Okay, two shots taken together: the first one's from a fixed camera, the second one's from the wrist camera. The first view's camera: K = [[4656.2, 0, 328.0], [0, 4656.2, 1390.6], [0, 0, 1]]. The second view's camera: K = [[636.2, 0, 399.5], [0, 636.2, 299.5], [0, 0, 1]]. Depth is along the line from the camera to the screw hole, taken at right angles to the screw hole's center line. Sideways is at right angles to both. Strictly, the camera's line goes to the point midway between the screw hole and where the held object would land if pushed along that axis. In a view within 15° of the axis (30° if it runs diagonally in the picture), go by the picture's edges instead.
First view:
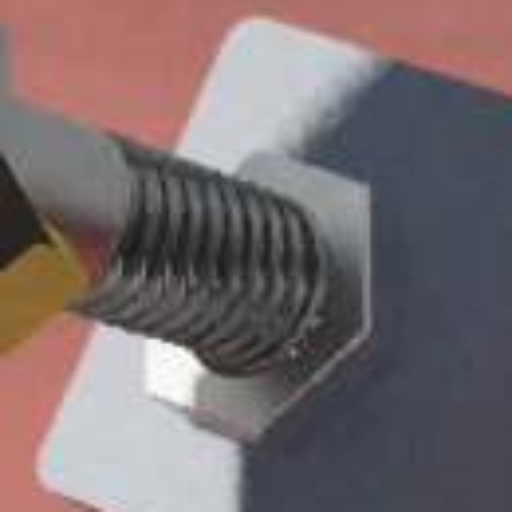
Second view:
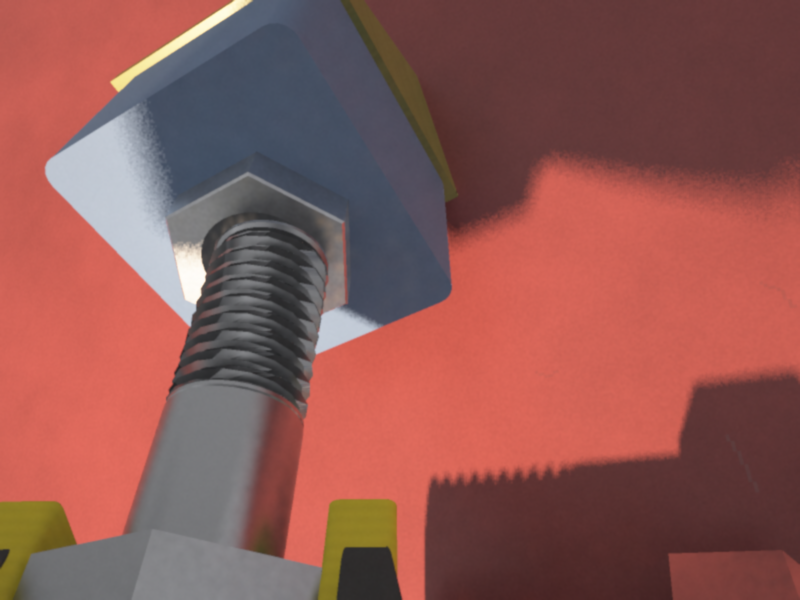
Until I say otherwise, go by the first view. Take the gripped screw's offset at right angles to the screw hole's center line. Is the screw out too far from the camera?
No
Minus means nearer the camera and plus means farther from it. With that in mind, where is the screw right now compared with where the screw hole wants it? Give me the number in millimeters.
-3.7 mm
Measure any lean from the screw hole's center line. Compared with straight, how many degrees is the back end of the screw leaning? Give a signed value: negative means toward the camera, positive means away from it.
+5°
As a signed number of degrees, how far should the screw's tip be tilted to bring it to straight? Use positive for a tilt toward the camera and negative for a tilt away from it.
-5°
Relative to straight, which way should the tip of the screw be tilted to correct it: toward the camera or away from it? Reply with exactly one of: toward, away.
away
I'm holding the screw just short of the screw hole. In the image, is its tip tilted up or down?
Up
